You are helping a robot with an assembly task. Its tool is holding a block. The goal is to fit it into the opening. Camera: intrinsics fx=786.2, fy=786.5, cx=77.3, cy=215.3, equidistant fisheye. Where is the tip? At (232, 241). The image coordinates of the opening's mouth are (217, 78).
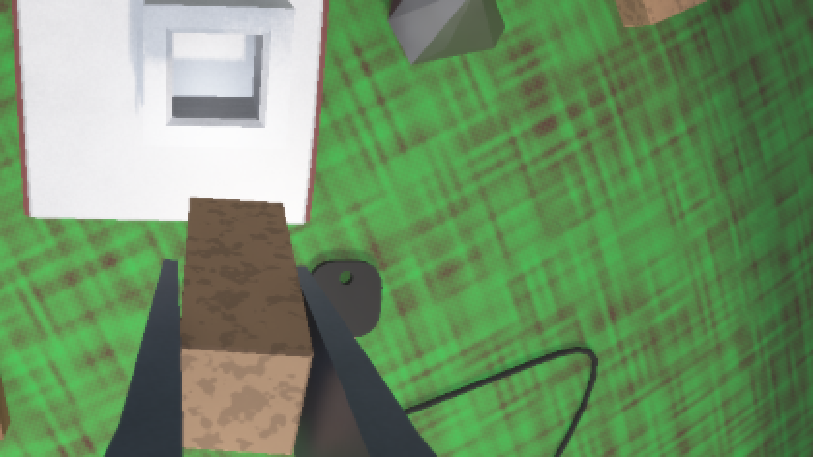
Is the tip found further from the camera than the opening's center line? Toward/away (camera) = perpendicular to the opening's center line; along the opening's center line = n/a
yes
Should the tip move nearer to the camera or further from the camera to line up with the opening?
nearer
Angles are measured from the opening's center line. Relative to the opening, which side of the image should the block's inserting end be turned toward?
Left
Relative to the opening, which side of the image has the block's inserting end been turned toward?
Right
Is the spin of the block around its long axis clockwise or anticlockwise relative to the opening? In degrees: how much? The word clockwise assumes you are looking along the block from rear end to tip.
clockwise, 2 deg
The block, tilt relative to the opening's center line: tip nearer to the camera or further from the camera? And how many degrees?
further, 3 deg
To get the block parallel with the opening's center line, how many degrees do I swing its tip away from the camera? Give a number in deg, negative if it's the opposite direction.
-3
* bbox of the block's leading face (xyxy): [185, 197, 280, 282]
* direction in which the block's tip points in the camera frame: [0.15, -0.40, 0.90]
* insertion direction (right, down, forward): [0.11, -0.45, 0.89]
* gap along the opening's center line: 45 mm
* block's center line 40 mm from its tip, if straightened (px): (249, 385)
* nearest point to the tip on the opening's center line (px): (232, 156)
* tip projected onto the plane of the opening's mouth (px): (218, 146)
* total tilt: 4 deg
